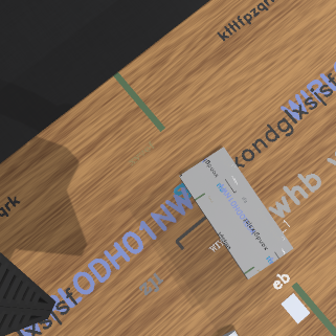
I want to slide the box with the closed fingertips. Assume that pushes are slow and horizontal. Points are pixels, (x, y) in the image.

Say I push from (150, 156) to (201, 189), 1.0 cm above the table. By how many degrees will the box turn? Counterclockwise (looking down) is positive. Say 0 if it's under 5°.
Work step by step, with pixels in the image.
In the image, it goes mostly right.
The center of mass is at (235, 213).
The push's line passes through the center of mass.
Pushing right, through the center of mass, slides it with almost no turn.
Answer: 0
